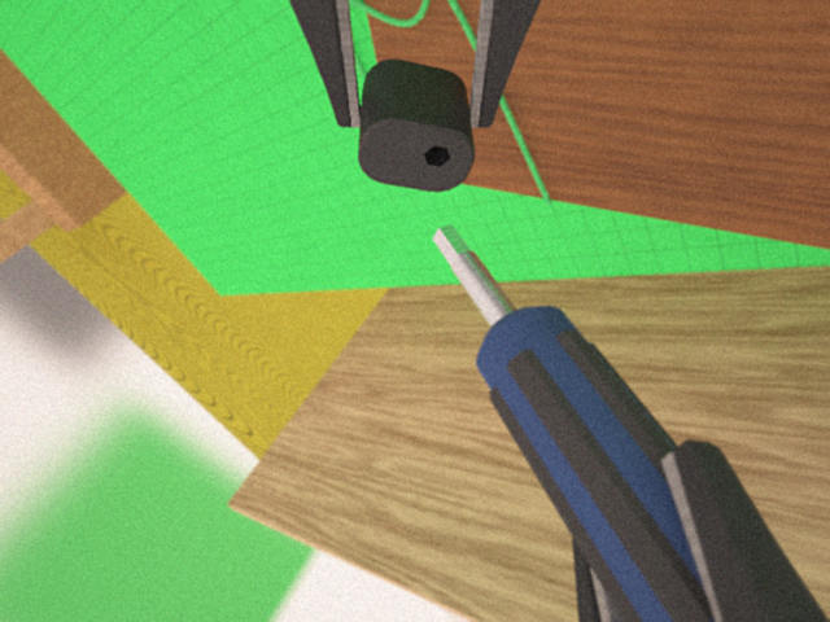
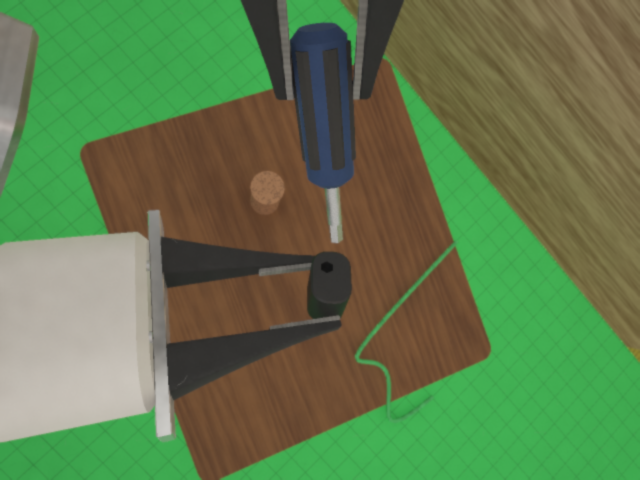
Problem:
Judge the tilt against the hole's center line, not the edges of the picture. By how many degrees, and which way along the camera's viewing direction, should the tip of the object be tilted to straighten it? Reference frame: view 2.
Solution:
17° away from the camera
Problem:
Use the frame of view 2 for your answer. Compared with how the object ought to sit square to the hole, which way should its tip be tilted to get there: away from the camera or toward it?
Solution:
Away from the camera
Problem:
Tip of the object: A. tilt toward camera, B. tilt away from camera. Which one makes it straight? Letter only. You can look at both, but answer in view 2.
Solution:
B
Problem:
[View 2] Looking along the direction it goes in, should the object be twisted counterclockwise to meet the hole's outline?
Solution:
No.
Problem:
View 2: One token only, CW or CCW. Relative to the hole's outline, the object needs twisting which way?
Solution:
CW
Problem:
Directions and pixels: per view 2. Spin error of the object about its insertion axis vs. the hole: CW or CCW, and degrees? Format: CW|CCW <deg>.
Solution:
CCW 15
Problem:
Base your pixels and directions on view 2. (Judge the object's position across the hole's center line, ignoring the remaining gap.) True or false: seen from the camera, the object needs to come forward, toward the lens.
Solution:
True
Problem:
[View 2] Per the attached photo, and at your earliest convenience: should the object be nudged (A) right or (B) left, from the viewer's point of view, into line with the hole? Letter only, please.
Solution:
B
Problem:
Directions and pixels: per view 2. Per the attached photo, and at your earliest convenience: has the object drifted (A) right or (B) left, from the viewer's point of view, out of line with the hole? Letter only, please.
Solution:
A
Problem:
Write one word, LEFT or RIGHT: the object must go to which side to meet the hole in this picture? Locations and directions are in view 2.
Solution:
LEFT
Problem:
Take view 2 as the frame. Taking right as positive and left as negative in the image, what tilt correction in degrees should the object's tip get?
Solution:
-15°
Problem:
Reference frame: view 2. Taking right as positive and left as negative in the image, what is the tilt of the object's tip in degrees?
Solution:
15°
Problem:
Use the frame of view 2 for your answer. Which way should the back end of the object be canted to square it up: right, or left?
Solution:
It should be canted right.
